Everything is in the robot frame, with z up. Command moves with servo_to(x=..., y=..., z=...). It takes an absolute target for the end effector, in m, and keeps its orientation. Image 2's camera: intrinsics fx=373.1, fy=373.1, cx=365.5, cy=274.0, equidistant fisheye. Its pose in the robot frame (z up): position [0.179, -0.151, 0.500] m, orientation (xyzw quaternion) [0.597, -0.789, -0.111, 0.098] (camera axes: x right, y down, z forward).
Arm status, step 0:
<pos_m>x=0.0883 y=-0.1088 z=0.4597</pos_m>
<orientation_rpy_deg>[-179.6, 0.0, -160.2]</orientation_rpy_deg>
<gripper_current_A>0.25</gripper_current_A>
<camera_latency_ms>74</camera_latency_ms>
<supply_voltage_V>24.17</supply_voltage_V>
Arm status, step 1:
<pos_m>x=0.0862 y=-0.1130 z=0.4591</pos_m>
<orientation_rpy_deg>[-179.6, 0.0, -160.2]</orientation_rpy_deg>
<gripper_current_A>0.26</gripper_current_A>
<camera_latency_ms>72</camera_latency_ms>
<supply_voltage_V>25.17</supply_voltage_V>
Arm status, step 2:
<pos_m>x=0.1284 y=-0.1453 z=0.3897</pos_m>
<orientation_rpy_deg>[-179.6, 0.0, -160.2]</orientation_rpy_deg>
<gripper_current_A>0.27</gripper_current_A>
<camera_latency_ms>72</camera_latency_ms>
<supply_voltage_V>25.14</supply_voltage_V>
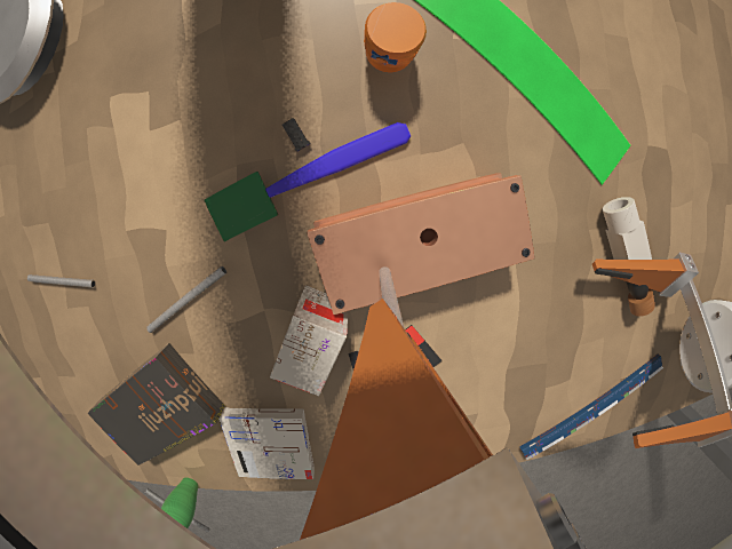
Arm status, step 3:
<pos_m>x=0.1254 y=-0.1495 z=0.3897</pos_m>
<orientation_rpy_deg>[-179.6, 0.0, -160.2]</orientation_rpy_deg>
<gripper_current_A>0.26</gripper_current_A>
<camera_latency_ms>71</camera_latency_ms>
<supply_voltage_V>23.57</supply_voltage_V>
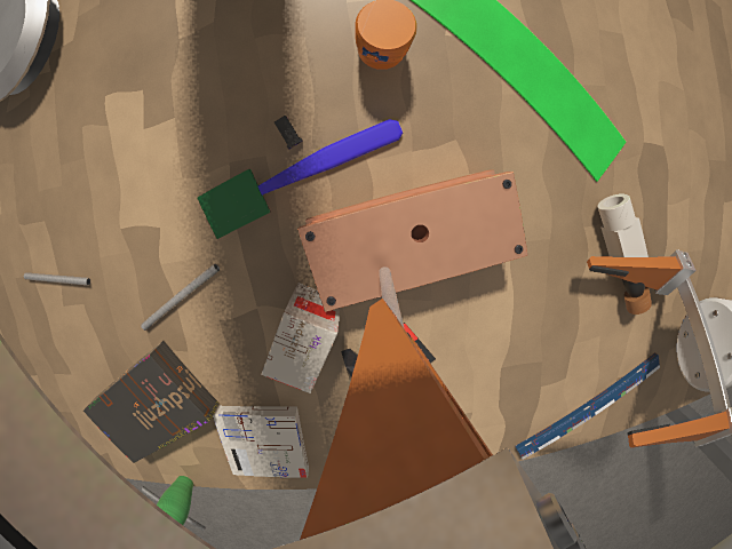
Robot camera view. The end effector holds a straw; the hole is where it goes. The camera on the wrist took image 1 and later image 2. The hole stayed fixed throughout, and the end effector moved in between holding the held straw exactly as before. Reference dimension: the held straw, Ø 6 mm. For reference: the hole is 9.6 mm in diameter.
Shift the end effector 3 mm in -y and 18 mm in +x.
servo_to(x=0.1434, y=-0.1525, z=0.3897)
